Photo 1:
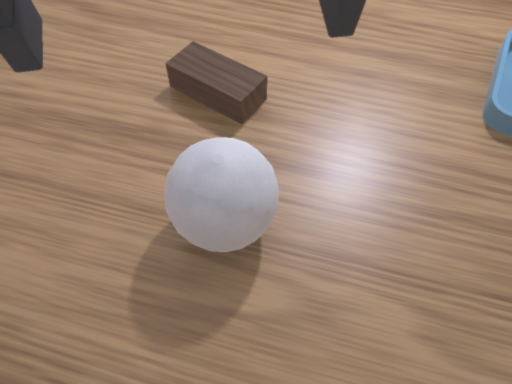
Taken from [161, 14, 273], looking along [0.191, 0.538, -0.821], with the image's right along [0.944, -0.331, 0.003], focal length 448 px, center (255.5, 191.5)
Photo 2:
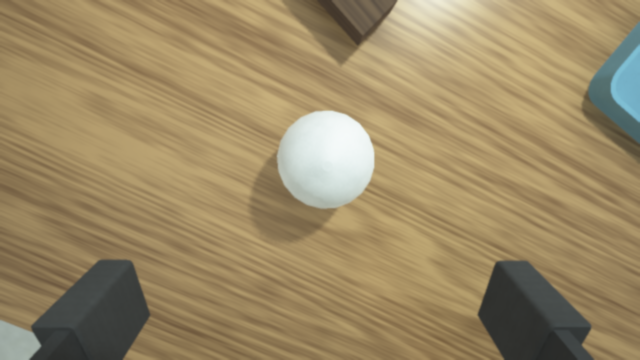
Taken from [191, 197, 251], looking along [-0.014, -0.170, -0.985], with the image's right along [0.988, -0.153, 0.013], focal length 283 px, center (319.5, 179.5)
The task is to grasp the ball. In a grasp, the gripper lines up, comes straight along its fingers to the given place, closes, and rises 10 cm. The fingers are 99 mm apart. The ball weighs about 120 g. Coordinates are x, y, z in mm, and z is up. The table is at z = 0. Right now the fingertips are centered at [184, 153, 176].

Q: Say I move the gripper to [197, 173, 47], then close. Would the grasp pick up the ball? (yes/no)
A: yes

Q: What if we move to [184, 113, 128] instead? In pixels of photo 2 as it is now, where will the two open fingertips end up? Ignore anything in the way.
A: [225, 310] and [431, 310]

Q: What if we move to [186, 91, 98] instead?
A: [252, 310] and [418, 310]
